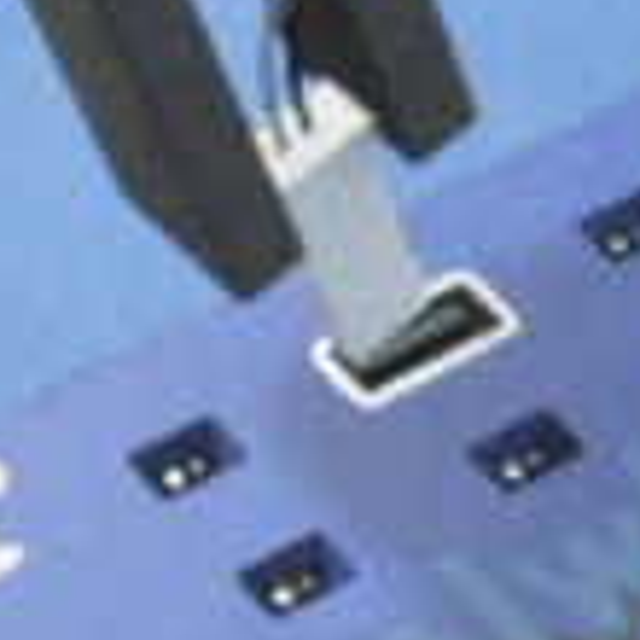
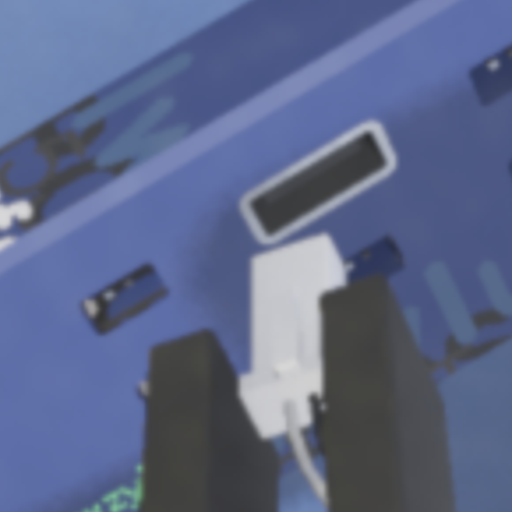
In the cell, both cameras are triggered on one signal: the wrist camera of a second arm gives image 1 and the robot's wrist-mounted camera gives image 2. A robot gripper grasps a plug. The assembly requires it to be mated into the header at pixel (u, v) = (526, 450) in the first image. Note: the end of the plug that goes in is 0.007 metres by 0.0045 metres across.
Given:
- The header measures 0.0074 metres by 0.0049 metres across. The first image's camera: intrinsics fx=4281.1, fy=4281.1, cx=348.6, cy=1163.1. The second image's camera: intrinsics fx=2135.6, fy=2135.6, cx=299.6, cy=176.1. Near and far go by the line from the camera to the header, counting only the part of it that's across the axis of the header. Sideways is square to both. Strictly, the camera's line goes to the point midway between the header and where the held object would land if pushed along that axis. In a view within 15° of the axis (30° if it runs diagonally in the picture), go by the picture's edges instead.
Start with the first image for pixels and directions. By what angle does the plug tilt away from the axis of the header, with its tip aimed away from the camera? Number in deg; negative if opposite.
6

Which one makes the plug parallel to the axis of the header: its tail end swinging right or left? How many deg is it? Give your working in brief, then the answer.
Tip at [374, 318]
10 mm back along its center line: [332, 221]
If it were straight, that would be at [388, 211]
The difference has a component of 54.6 px left
At about 15.35 px/mm, that's 54.6 / 15.35 = 3.6 mm
Its tail end leans asin(3.6 / 10) = 21° that way, so its tip points right
=> Right, 21°

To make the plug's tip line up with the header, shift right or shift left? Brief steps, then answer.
Tip at [374, 318], header at [526, 450]
Gap along the axis ≈ 6.1 mm
Pushed straight in, it lands at [365, 380]
Its miss has a component of 169.7 px left
Scale that way ≈ 14.68 px/mm
Offset = 169.7 / 14.68 = 11.6 mm
=> Right

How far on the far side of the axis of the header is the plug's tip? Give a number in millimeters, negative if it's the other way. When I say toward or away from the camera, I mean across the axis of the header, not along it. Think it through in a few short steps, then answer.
The first image: tip at [374, 318], header at [526, 450]
The second image: tip at [298, 263], header at [364, 270]
Let g be the gap along the axis, d the offset away from the first image's camera, and s the offset to the right in the first image
s ≈ -11.6 mm
In the first image it looks 6.8 mm out along the axis: 0.67 g + 0.74 d + 0.02 s = 6.8
In the second image it looks -3.7 mm out along the axis: 0.71 g - 0.45 d + 0.54 s = -3.7
Solving: g = 6.1 mm, d = 4.0 mm
=> 4.0
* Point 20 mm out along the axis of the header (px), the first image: [565, 241]
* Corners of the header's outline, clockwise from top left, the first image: [461, 450], [545, 405], [590, 450], [506, 496]
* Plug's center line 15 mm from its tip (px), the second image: [301, 375]
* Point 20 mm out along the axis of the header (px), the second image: [460, 410]
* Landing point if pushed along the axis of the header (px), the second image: [271, 222]

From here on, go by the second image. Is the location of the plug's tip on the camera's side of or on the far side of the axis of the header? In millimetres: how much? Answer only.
Camera's side, 11.4 mm

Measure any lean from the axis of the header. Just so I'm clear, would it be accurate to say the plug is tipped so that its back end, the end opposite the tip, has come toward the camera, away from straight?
Yes
